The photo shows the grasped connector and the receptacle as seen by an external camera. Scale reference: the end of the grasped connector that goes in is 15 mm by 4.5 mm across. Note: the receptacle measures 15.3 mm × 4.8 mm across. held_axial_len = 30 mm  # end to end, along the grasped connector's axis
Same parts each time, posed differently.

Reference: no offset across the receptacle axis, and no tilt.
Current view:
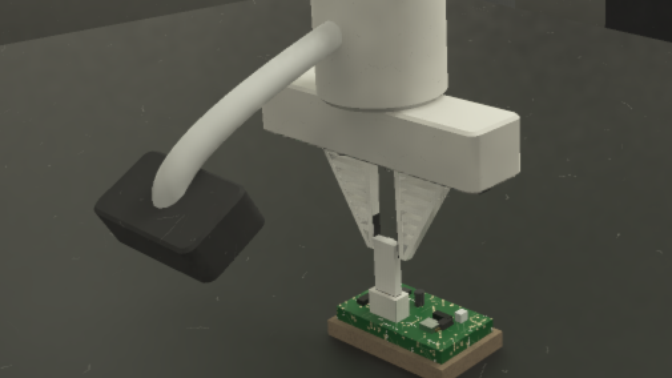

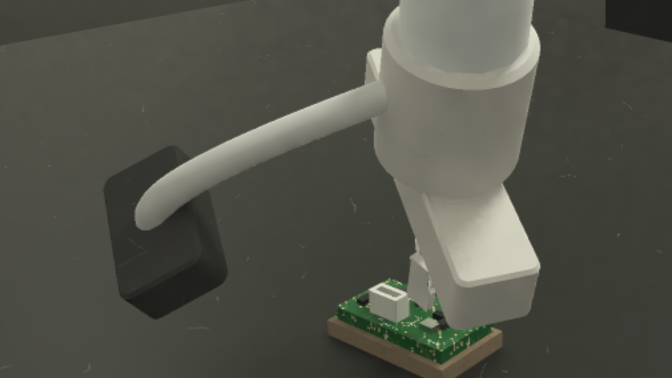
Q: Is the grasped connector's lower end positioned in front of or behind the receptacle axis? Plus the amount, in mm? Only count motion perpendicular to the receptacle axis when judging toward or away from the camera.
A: In front, 22 mm
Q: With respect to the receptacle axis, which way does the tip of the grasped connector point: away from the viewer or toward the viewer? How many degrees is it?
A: Away, 24°
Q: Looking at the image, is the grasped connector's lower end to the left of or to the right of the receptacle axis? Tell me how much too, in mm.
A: Right, 16 mm
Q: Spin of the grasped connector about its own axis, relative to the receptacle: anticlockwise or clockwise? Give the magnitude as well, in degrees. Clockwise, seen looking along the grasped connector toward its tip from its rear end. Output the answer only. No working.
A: Clockwise, 2°
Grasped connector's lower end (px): (419, 301)
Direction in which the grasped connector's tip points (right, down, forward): [-0.17, 0.78, 0.60]
